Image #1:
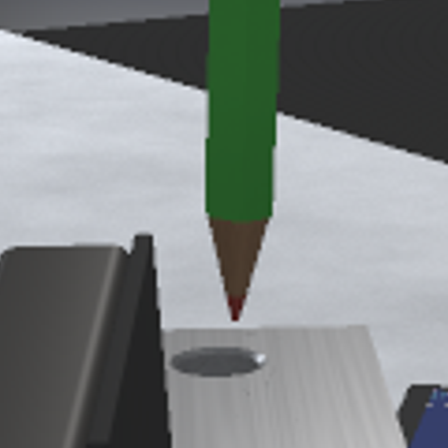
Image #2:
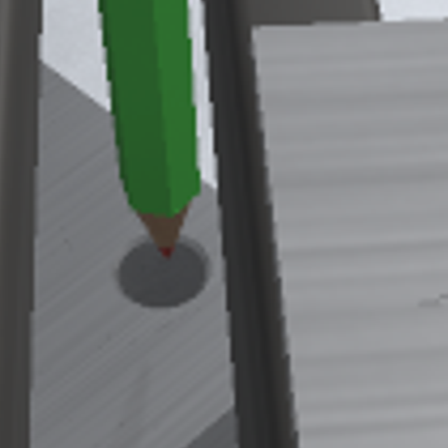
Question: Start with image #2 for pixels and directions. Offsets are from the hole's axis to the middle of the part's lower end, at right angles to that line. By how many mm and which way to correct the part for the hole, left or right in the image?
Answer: 1 mm left
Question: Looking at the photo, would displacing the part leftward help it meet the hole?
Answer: Yes
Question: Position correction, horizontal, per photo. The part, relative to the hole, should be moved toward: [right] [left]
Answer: Left
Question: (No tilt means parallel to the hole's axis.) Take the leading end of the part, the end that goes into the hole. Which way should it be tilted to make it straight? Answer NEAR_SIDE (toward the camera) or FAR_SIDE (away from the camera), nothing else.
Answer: NEAR_SIDE
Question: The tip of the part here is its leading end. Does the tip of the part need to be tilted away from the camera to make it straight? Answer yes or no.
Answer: no
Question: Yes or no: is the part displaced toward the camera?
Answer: Yes
